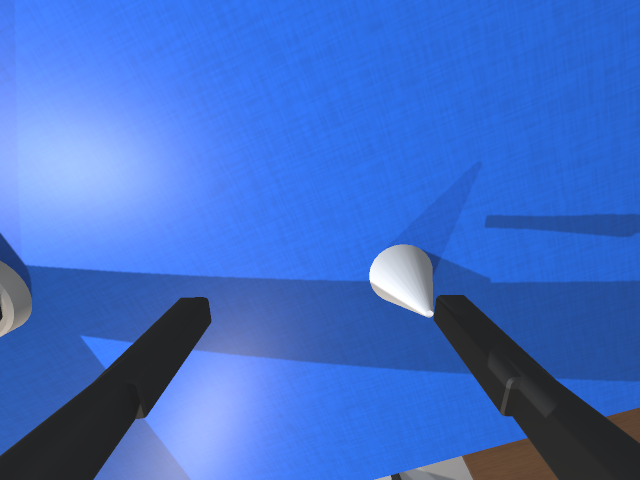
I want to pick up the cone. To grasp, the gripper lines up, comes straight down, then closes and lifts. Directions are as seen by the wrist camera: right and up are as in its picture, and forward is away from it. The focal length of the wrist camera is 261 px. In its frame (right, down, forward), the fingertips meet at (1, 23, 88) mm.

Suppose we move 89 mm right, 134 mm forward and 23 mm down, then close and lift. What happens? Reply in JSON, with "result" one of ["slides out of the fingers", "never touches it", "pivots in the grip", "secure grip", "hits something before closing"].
{"result": "secure grip"}

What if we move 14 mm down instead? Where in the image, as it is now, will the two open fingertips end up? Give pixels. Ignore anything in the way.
(210, 352) and (434, 350)

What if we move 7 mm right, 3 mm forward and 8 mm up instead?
(233, 284) and (449, 282)
